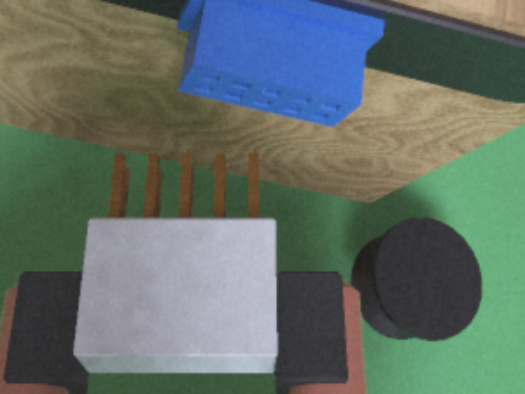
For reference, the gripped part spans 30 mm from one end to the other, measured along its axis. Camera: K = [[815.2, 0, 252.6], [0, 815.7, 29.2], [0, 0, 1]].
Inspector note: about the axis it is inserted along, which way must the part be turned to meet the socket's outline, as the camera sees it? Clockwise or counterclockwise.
clockwise
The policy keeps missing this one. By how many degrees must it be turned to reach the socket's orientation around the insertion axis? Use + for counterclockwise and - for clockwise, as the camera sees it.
-17°
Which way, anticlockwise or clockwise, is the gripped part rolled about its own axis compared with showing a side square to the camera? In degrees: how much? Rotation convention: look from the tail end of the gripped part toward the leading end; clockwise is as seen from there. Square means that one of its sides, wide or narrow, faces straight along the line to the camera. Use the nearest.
5° anticlockwise
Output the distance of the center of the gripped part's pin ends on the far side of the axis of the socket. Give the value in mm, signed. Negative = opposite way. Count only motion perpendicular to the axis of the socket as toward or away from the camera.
-0.5
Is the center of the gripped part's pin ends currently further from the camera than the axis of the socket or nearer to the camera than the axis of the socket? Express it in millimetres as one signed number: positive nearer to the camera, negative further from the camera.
0.5
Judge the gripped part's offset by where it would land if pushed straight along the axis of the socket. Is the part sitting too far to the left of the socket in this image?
Yes
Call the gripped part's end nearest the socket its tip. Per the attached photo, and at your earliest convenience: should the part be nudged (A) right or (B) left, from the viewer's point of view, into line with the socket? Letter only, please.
A
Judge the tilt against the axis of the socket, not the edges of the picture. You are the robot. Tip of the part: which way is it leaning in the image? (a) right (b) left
b
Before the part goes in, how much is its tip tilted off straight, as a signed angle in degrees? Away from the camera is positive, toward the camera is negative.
+8°
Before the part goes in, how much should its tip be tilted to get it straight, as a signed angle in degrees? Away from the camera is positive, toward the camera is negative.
-8°
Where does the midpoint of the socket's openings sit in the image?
[267, 97]
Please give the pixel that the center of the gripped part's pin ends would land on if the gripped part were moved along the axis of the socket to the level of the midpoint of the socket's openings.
[201, 86]
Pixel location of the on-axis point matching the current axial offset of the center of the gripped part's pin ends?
[257, 174]
